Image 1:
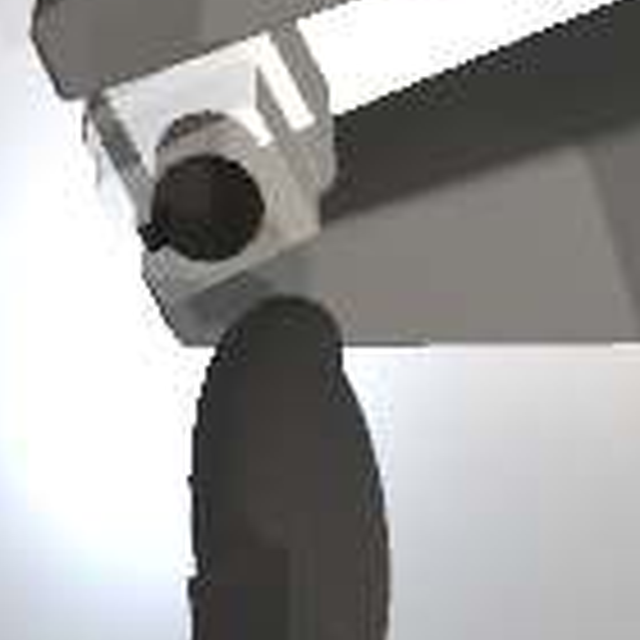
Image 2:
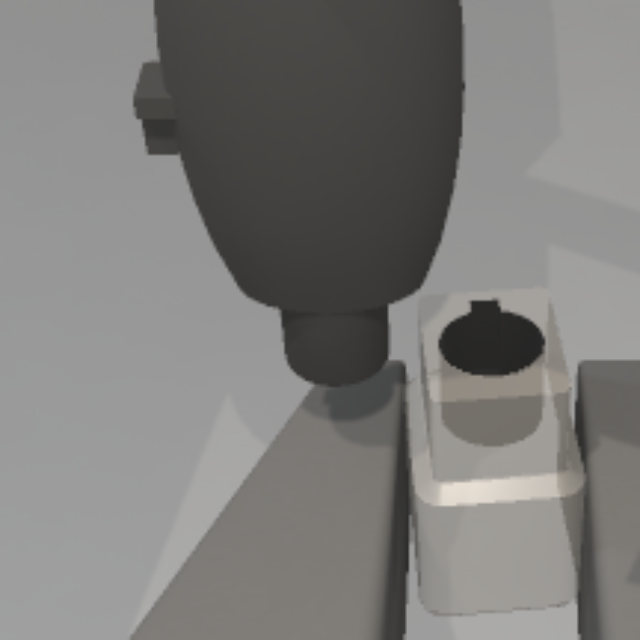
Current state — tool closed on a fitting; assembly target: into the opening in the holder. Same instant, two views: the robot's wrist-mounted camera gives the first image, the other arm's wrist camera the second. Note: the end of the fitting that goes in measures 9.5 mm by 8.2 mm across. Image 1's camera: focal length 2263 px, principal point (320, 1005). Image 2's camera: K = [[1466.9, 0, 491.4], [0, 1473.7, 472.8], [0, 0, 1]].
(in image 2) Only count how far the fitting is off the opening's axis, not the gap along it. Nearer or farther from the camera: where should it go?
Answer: farther
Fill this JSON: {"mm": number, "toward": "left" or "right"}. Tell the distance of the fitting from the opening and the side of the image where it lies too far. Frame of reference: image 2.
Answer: {"mm": 12, "toward": "left"}
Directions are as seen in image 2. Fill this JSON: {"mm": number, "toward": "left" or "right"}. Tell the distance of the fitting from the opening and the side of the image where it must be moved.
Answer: {"mm": 12, "toward": "right"}
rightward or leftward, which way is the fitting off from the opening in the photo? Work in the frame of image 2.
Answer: leftward
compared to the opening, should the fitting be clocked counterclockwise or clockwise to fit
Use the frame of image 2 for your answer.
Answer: counterclockwise
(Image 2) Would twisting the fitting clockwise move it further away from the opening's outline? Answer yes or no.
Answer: Yes
